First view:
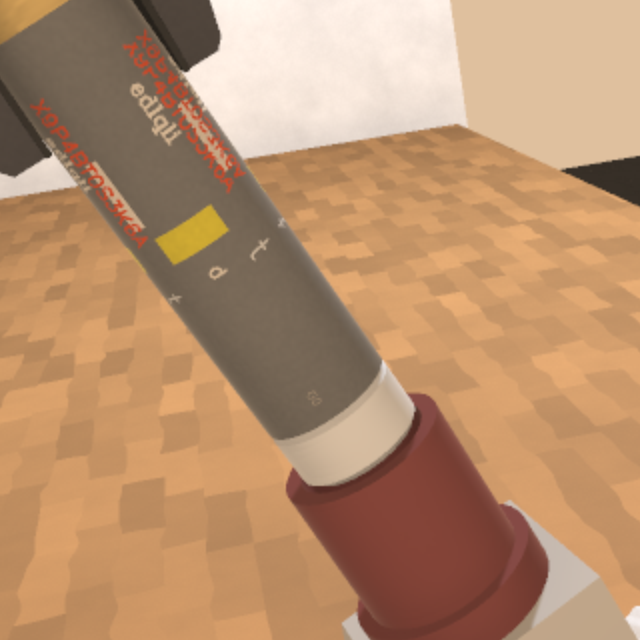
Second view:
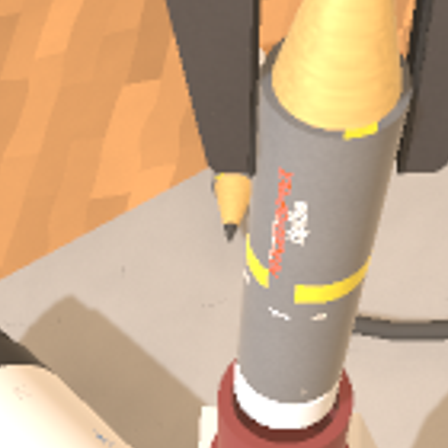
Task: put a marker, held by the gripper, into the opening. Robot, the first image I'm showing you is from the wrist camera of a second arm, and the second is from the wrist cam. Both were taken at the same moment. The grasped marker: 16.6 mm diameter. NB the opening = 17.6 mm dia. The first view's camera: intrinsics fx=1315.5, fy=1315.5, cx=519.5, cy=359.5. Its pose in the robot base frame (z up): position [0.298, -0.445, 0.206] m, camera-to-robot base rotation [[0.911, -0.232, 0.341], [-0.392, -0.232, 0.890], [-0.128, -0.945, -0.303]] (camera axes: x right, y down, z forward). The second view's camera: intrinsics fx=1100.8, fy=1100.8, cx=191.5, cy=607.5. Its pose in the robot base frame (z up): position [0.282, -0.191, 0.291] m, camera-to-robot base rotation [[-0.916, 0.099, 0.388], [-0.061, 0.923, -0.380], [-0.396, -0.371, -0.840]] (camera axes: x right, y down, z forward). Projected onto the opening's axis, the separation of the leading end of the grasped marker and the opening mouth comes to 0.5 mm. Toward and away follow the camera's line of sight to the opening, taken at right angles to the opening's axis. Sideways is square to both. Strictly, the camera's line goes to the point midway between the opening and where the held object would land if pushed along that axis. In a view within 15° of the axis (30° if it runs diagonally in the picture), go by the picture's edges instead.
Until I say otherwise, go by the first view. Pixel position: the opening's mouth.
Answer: (360, 447)
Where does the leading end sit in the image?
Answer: (362, 446)
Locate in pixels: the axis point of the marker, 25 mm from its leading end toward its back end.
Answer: (247, 288)
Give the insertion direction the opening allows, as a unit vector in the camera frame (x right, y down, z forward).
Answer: [0.46, 0.79, 0.41]
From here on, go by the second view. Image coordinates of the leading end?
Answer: (285, 387)
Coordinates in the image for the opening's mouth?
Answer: (285, 396)
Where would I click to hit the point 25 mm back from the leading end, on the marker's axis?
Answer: (301, 291)
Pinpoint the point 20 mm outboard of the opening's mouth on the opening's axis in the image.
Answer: (292, 319)
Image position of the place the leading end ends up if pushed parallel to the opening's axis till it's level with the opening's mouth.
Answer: (285, 389)
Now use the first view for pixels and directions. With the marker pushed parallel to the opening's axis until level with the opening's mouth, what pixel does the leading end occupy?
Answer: (364, 449)
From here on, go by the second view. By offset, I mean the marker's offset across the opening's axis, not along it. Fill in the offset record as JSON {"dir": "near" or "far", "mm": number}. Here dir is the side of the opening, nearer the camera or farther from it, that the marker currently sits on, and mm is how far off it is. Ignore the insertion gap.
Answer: {"dir": "far", "mm": 1.3}
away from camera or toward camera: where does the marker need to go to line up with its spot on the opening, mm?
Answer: toward camera, 1.3 mm
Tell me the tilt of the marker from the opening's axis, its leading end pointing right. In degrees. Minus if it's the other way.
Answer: -2
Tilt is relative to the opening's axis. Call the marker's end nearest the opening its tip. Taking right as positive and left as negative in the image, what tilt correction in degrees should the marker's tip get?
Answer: 2°
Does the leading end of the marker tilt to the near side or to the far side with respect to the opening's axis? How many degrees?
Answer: Far side, 1°
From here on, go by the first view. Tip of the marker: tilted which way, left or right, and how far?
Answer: 2° to the right
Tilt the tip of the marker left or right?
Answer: Left
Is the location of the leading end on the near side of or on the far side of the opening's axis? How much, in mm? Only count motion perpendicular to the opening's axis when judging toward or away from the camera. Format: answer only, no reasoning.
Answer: Near side, 1.3 mm
